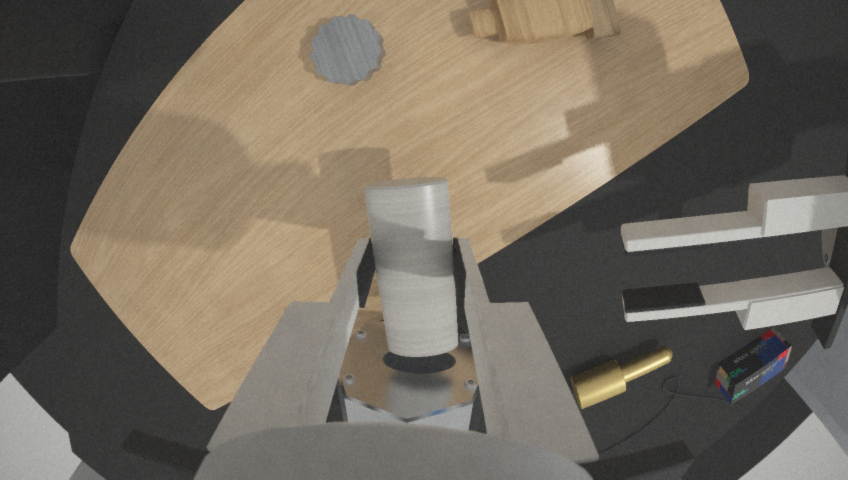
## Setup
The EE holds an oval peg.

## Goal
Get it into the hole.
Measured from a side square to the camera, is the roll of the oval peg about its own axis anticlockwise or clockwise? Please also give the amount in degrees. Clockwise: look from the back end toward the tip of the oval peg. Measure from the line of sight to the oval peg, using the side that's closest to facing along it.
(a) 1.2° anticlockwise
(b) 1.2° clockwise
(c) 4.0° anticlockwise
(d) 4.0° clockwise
d
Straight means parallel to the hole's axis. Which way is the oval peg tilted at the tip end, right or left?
Right
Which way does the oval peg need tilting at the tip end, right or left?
Left
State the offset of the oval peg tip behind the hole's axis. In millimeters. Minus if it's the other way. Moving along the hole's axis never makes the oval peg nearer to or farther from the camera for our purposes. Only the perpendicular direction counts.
-3.2
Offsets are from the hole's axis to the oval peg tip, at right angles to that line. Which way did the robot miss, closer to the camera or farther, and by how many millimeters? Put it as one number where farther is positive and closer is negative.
-3.2 mm
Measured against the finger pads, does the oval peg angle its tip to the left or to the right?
Right
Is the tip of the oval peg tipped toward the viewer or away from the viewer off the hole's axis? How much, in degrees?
2.3° toward
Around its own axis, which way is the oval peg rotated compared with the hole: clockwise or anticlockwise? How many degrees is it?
1.2° anticlockwise
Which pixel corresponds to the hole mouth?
(419, 360)
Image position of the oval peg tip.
(423, 347)
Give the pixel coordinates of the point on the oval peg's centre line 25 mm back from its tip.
(418, 304)
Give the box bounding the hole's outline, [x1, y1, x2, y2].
[382, 347, 455, 373]
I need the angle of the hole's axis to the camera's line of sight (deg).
48.3
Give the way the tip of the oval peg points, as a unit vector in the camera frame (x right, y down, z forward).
[0.09, 0.93, 0.35]
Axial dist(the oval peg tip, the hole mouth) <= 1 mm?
No
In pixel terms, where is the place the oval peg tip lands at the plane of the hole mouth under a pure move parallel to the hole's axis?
(422, 364)
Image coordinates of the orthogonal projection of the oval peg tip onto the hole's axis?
(419, 343)
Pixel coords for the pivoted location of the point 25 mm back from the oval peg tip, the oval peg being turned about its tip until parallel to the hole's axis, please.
(424, 305)
